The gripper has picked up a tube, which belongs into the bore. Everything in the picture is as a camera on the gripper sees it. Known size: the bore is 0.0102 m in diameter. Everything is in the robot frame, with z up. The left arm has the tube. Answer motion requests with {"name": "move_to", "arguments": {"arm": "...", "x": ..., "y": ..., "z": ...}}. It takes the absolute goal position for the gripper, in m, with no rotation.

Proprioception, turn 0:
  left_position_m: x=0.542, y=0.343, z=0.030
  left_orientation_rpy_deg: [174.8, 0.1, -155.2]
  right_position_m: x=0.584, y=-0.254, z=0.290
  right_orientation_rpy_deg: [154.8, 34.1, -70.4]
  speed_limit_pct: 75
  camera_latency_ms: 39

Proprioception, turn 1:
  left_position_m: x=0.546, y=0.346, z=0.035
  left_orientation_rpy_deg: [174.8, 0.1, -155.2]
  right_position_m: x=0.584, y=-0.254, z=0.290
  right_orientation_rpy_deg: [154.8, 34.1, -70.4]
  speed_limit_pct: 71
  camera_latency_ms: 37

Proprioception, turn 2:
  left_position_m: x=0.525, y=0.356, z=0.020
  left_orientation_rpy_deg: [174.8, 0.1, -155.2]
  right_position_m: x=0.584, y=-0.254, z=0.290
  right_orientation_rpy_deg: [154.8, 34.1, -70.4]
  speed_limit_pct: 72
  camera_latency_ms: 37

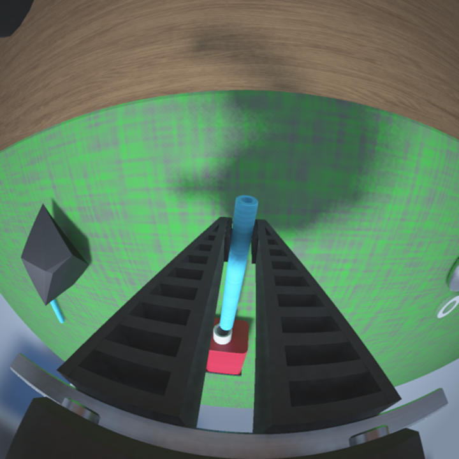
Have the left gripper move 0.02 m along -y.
{"name": "move_to", "arguments": {"arm": "left", "x": 0.525, "y": 0.336, "z": 0.020}}

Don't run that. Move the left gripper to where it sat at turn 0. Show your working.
Now at x=0.525, y=0.356, z=0.020
Move by x=0.017, y=-0.013, z=0.010
x: 0.525 + 0.017 = 0.542
y: 0.356 - 0.013 = 0.343
z: 0.020 + 0.010 = 0.030
Answer: {"name": "move_to", "arguments": {"arm": "left", "x": 0.542, "y": 0.343, "z": 0.030}}
